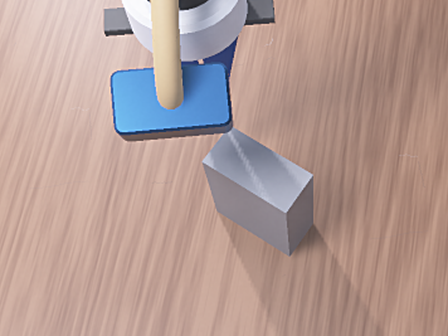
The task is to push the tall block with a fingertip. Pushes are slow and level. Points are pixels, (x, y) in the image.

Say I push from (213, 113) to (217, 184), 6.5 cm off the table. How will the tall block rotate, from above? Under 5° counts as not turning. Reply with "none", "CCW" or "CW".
CCW
